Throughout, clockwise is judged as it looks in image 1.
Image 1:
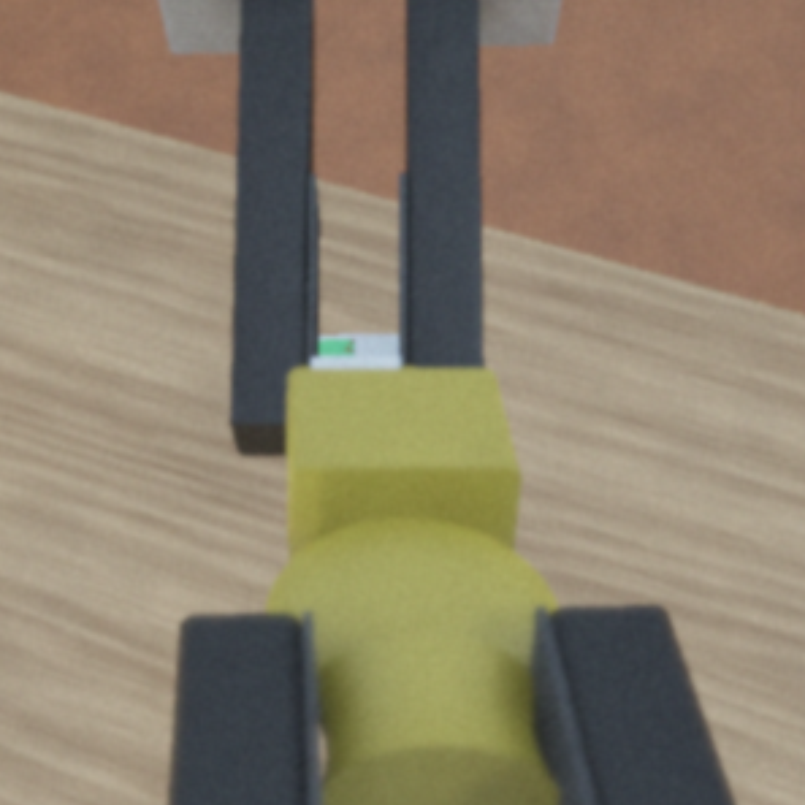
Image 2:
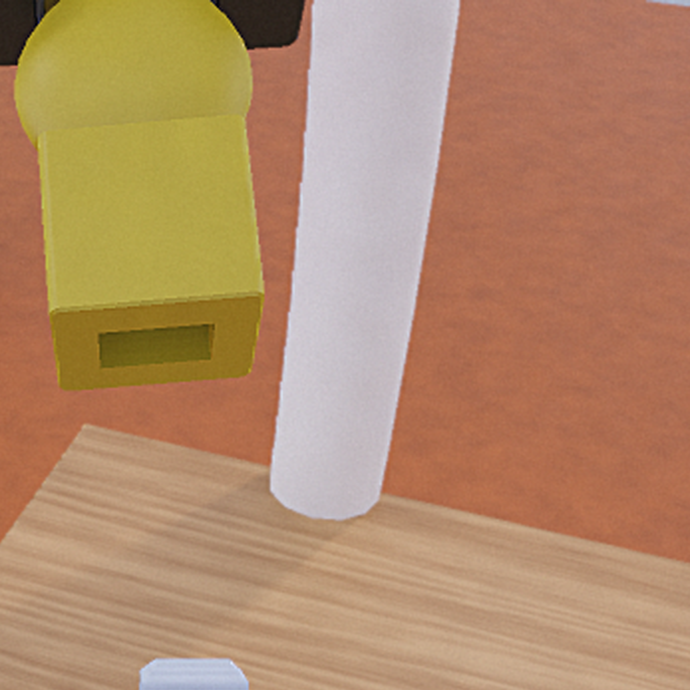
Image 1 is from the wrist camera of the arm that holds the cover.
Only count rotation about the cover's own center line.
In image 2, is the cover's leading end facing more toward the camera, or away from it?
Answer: toward
